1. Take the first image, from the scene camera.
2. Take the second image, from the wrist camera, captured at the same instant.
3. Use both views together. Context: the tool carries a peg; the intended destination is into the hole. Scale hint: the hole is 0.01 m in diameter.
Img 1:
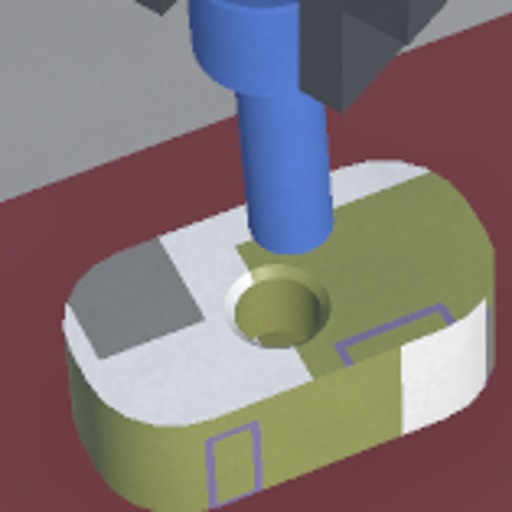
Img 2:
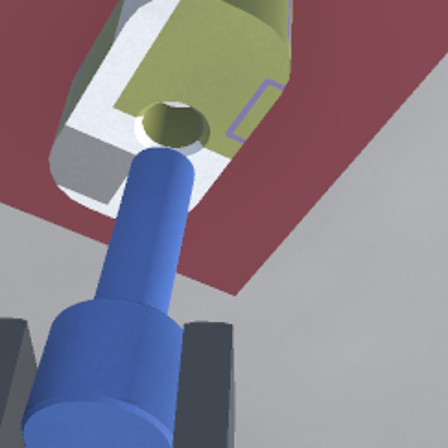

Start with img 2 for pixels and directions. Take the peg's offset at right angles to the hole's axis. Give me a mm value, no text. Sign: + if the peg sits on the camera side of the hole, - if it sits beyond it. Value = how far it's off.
3.0
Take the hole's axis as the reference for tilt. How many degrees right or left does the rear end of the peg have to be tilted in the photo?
2.7° right.
